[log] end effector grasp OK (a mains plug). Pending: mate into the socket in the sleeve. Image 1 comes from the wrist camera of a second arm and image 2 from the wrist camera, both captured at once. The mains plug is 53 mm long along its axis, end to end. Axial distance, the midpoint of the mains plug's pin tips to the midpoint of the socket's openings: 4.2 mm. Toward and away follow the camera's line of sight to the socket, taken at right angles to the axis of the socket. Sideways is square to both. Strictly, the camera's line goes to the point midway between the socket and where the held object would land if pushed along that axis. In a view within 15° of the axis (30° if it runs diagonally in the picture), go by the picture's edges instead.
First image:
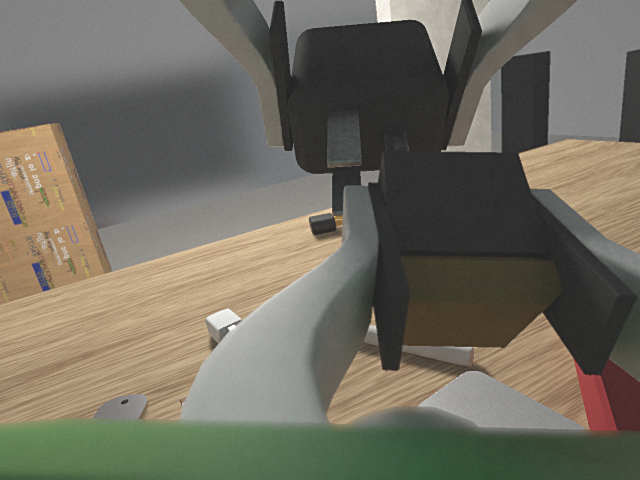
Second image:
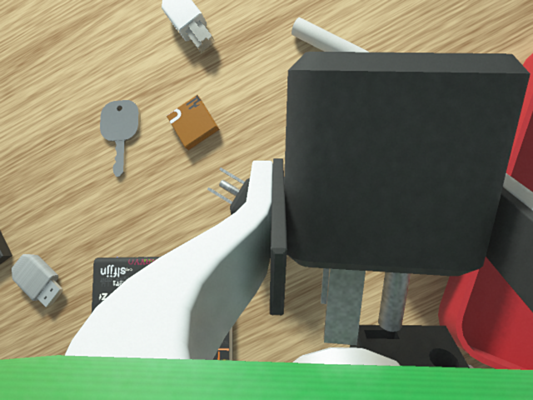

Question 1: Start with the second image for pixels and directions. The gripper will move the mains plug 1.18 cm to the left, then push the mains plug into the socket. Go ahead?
Not yet. That move goes the wrong way. Swing the mains plug's tail end 4° to the right and 8° toward the viewer, pivoting on its tip. Turn it 6° anticlockwise, as seen from its tail end. Move the mains plug 1.18 cm to the right. Then slide it straight in.
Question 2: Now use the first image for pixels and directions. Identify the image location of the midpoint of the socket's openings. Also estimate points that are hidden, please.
(436, 188)
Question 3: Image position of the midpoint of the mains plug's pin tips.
(372, 189)
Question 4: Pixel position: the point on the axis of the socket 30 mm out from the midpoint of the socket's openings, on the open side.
(418, 81)
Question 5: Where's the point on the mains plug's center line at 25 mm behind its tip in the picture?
(366, 119)
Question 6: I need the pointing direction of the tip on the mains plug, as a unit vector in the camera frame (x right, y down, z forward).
[-0.02, 0.73, -0.68]
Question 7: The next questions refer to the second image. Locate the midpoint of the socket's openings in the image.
(415, 359)
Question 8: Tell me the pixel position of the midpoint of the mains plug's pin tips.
(361, 323)
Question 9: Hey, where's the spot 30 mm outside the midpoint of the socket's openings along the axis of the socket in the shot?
(454, 238)
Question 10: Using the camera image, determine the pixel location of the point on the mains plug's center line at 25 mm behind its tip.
(374, 214)
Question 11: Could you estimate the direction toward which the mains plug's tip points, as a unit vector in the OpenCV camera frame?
[-0.02, 0.94, 0.33]
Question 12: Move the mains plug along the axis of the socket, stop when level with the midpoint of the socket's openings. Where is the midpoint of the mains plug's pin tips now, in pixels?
(358, 337)
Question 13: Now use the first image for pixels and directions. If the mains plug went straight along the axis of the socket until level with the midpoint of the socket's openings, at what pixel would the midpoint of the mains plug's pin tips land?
(373, 206)
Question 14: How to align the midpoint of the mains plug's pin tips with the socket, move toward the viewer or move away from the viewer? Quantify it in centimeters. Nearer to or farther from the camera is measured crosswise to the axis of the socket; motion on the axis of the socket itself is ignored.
toward, 0.29 cm
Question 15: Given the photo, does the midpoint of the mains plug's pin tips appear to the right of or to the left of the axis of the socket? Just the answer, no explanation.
left
